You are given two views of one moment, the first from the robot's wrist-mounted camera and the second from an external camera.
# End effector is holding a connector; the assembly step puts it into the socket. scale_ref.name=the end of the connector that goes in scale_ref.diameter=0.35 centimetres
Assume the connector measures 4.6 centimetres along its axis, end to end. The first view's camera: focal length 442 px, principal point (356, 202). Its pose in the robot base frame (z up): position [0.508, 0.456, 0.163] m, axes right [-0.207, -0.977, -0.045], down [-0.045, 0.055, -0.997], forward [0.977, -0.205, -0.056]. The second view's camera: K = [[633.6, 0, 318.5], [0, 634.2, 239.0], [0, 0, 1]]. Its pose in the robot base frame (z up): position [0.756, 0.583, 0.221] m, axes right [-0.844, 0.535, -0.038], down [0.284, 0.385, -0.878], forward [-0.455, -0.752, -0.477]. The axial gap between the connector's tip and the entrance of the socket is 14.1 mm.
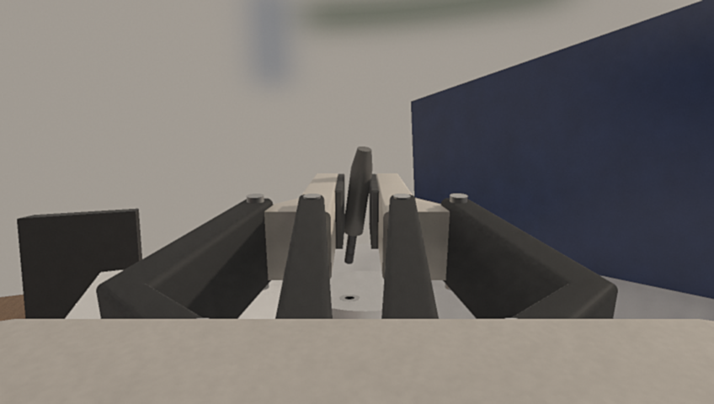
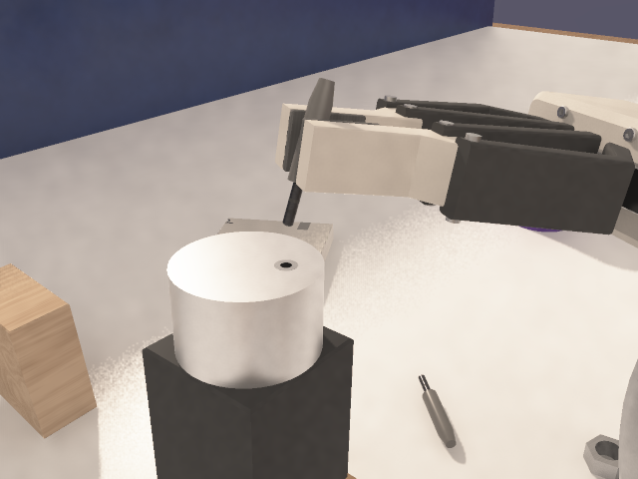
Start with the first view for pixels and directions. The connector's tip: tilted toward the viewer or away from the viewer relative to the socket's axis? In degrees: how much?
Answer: Away, 19 degrees

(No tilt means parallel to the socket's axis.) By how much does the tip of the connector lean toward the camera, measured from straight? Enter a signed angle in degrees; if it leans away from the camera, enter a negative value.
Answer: -19°

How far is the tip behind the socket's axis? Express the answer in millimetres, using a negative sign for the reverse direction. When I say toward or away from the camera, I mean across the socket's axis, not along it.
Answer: -0.4
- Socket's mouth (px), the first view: (349, 297)
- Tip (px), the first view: (348, 262)
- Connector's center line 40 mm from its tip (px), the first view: (362, 165)
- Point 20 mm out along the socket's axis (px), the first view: (349, 247)
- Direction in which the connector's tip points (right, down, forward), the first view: [-0.12, 0.89, 0.44]
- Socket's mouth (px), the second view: (286, 265)
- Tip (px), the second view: (287, 225)
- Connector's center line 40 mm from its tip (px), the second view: (321, 99)
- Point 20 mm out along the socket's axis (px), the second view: (285, 207)
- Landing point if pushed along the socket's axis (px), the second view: (287, 265)
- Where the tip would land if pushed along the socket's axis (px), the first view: (348, 298)

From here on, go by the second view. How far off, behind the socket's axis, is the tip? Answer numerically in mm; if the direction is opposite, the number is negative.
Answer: -0.2
